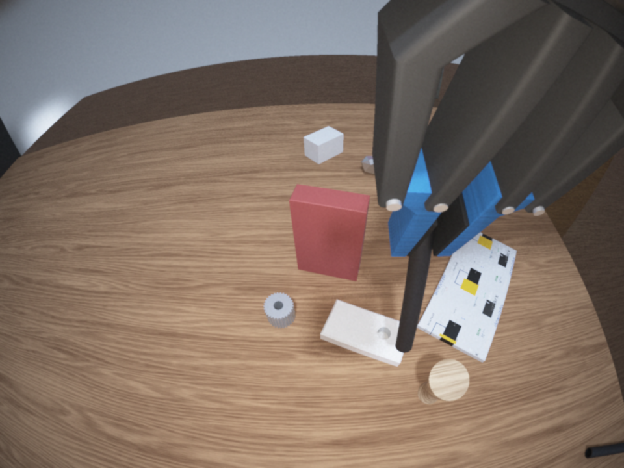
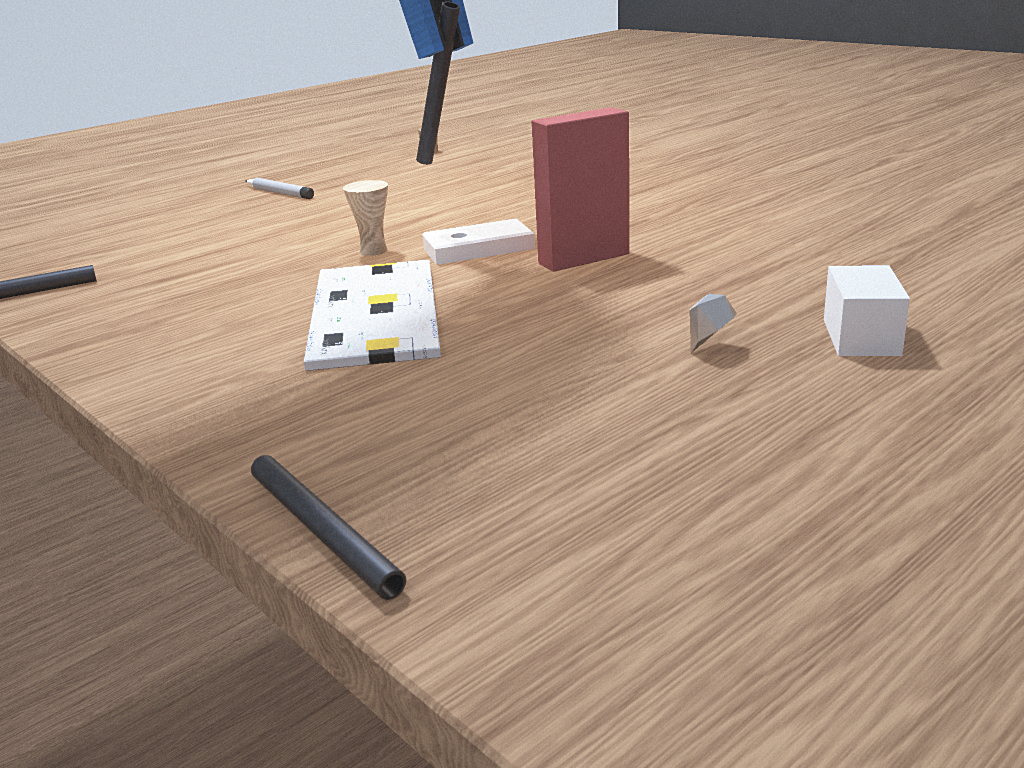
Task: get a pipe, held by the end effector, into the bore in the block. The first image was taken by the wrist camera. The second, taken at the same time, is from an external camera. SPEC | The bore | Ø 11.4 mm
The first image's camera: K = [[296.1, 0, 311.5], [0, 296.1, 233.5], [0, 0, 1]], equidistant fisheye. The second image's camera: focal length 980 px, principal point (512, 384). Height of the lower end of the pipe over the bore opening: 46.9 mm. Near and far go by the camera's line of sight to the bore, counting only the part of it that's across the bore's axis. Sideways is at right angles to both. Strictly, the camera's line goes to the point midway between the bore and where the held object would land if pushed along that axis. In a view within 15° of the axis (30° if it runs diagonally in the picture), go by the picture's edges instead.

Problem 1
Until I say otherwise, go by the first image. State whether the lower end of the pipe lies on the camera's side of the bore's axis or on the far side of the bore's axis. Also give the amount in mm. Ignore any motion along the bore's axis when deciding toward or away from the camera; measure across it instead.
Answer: 22.2 mm to the camera's side
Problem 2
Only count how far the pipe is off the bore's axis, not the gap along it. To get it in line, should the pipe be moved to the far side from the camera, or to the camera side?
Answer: To the far side from the camera, 22.2 mm.
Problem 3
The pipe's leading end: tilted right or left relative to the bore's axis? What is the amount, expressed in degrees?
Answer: 13° right
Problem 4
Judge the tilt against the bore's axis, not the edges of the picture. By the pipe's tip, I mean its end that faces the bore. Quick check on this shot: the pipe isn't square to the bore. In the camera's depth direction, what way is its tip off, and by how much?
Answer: Toward the camera, 16°
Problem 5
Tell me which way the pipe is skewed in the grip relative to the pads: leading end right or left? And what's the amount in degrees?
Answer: 4° right
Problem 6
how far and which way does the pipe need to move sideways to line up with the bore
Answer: 17.2 mm left
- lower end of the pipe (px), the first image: (403, 346)
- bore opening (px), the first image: (384, 333)
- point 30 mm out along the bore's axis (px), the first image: (391, 318)
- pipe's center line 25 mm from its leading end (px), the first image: (409, 318)
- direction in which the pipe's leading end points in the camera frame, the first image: [0.07, 0.88, 0.47]
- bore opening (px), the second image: (458, 235)
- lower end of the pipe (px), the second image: (424, 160)
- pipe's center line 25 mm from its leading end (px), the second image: (430, 126)
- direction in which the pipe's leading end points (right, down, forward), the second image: [-0.21, 0.74, 0.63]
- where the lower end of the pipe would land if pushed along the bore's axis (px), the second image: (431, 228)
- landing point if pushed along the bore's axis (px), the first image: (389, 365)
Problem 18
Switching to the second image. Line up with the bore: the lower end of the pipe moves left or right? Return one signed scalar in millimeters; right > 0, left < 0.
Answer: 18.3
